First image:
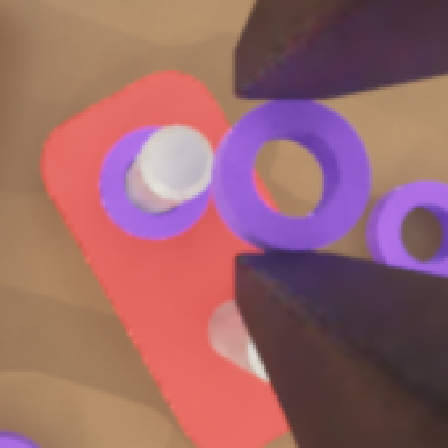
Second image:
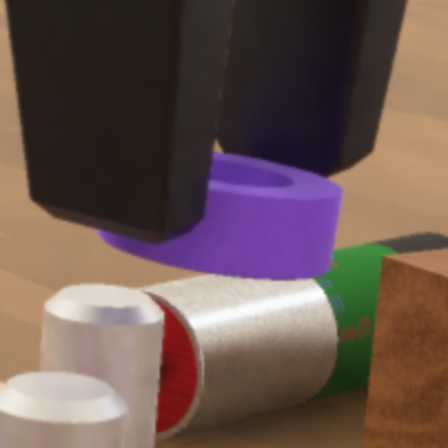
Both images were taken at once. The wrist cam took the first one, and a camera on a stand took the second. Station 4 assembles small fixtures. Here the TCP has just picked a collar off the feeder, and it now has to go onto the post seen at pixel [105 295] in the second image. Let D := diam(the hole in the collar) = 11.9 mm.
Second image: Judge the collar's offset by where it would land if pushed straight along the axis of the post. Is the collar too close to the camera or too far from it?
Too close
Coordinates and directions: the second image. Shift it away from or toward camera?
Away
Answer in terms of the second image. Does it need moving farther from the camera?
Yes.
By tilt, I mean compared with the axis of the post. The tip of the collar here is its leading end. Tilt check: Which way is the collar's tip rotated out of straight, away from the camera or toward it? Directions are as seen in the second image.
The tip is rotated 1.6° toward the camera.
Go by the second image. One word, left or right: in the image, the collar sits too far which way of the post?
right
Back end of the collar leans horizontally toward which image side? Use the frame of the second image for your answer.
Right
